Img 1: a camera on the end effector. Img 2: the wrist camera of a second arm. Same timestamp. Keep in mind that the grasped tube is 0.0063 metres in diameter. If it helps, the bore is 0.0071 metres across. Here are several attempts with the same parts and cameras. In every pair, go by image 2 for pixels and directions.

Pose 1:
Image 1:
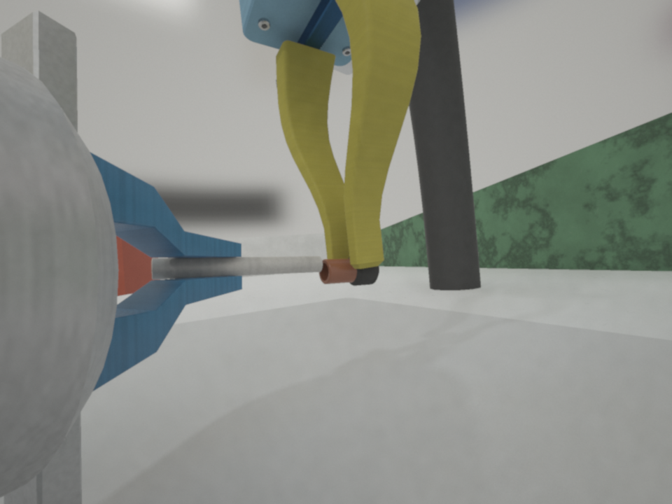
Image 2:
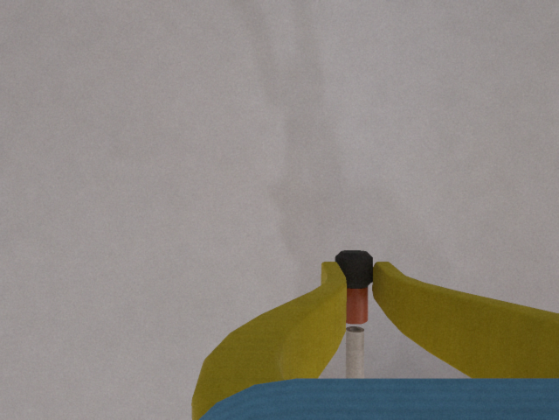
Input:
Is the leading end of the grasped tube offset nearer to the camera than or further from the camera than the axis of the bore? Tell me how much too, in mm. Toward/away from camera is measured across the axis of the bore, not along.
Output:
3 mm nearer
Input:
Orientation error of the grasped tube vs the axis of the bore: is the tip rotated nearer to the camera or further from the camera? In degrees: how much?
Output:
0.0°
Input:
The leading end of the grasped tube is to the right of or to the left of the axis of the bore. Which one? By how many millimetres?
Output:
1 mm right
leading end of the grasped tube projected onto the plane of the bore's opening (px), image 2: (355, 322)

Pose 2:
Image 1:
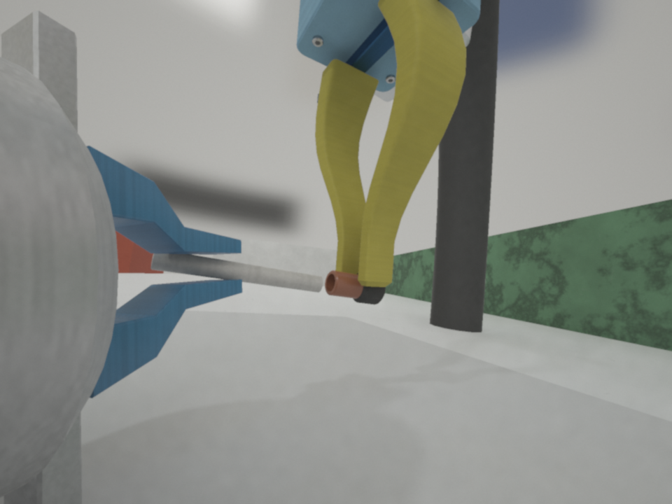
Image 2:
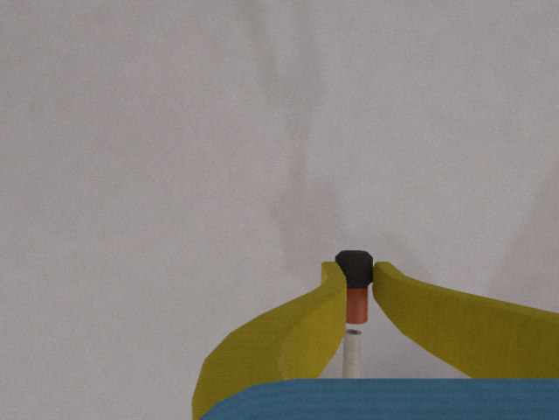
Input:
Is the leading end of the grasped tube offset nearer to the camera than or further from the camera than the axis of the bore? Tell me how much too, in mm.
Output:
1 mm further
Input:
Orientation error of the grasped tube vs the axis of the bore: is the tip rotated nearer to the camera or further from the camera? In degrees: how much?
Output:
0.6° further
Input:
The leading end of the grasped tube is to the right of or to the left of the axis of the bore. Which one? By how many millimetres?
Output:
0 mm
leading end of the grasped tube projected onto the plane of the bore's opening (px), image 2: (352, 318)

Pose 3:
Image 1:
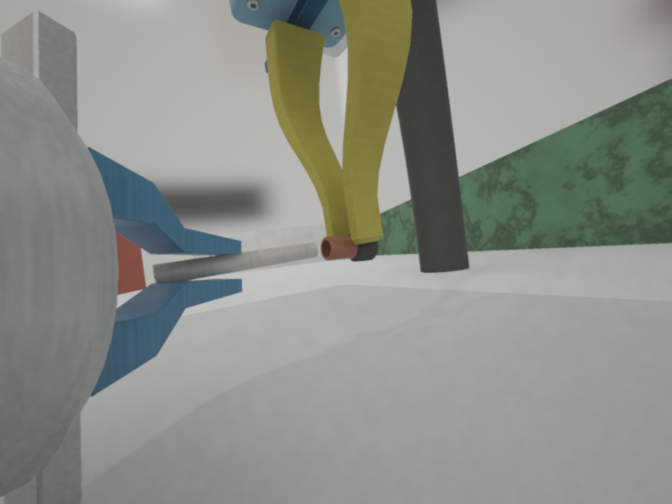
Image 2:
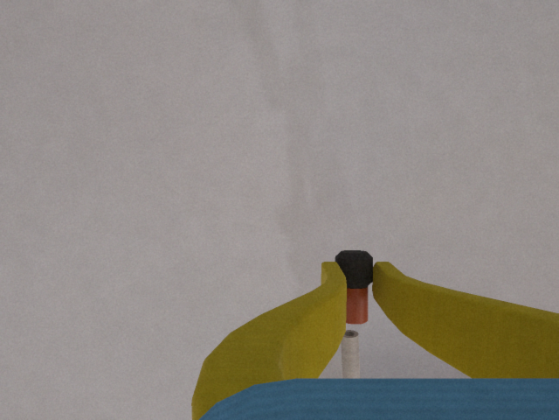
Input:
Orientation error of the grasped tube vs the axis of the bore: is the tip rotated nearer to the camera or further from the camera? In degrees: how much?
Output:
5.5° nearer
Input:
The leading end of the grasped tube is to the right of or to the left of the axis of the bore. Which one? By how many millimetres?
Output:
1 mm left
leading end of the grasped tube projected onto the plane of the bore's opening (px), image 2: (349, 320)

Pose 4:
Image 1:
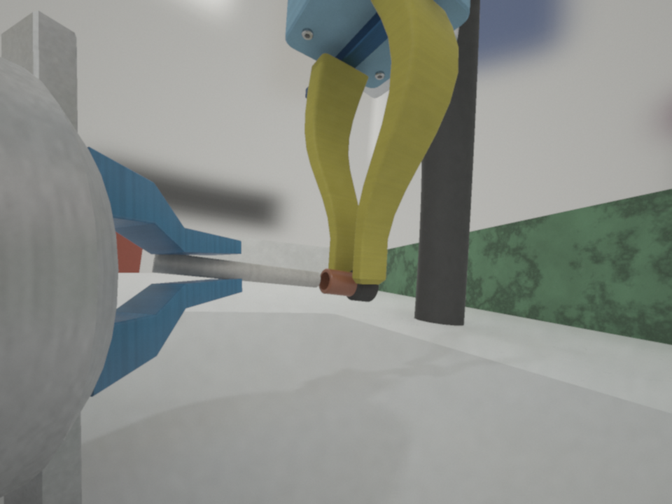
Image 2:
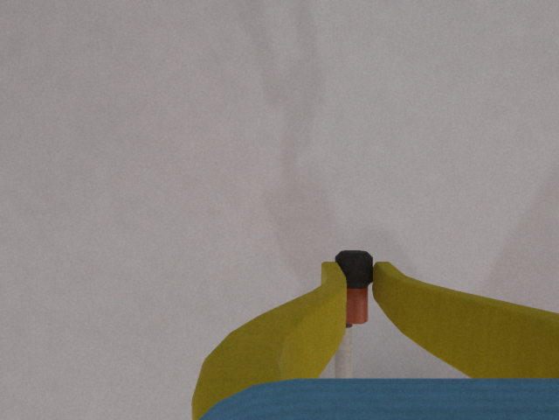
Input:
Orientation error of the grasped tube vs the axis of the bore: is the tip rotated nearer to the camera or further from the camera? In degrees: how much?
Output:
1.4° nearer
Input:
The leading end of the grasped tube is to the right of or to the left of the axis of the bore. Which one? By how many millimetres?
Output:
3 mm left
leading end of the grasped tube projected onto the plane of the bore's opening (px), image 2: (343, 320)

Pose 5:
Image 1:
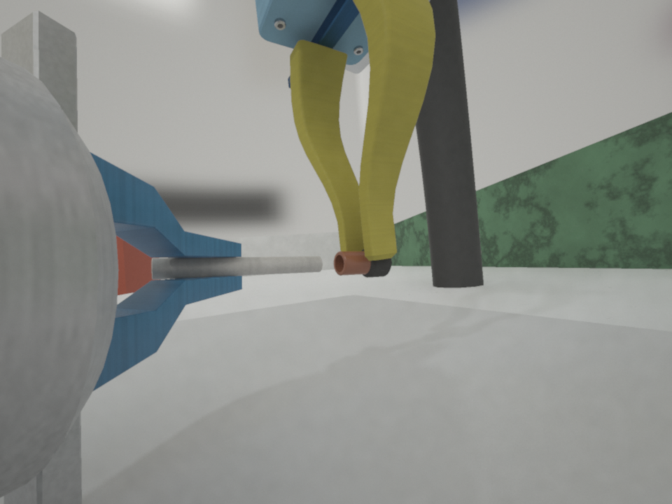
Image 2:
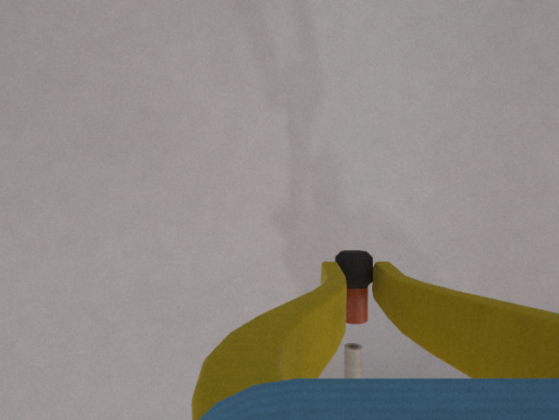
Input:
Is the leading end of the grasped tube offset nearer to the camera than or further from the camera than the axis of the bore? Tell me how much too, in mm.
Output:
0 mm
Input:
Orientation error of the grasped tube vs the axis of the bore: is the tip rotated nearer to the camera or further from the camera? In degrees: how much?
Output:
0.0°
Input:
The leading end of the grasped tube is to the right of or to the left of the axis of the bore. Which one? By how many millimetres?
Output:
0 mm
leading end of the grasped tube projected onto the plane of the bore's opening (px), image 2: (353, 320)
